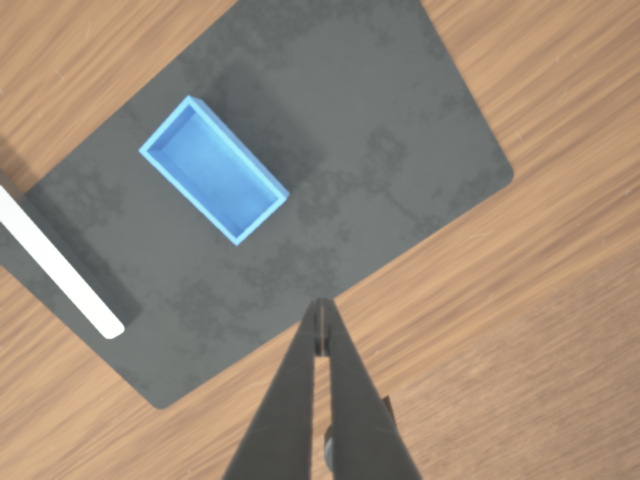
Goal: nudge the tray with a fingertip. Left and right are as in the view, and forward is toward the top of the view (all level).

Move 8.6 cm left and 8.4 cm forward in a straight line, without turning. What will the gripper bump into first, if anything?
Nothing
